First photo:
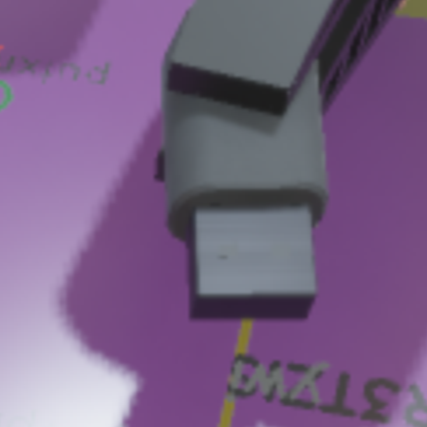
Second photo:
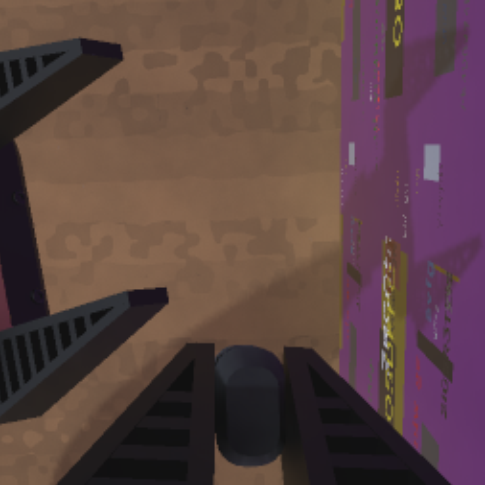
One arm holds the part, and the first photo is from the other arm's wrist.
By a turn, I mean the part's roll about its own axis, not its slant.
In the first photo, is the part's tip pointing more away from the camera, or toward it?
toward
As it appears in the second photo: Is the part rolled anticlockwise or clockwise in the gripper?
anticlockwise
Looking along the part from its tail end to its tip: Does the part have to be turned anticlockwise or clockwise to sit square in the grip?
clockwise
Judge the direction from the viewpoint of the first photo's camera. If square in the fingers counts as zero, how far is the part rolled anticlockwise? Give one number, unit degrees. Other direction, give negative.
-4
